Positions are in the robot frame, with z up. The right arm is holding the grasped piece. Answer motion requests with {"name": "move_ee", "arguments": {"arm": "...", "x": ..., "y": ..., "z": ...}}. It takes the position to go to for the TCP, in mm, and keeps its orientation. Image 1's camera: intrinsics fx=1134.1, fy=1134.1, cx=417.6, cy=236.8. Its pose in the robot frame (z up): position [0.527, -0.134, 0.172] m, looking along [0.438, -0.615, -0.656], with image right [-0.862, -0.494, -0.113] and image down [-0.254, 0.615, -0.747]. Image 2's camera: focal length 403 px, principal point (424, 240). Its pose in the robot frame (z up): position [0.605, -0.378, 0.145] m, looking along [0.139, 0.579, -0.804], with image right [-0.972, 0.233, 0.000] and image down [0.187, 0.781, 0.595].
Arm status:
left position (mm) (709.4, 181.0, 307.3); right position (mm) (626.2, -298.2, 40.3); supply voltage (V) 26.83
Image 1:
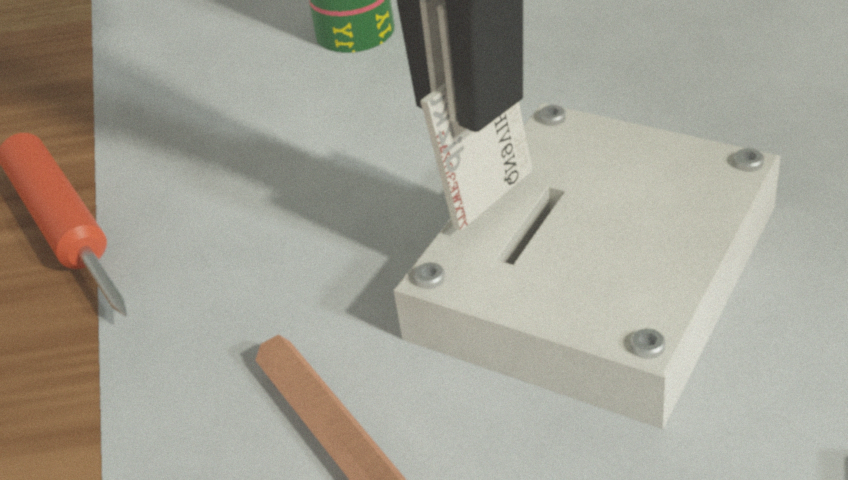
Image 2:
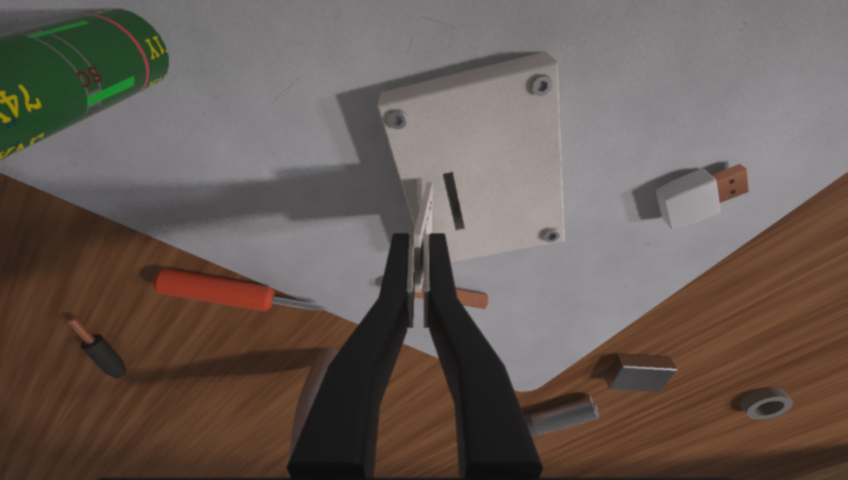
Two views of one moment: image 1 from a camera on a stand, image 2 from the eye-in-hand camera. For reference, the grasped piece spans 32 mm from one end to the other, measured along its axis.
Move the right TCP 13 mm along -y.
{"name": "move_ee", "arguments": {"arm": "right", "x": 626.2, "y": -311.2, "z": 40.3}}
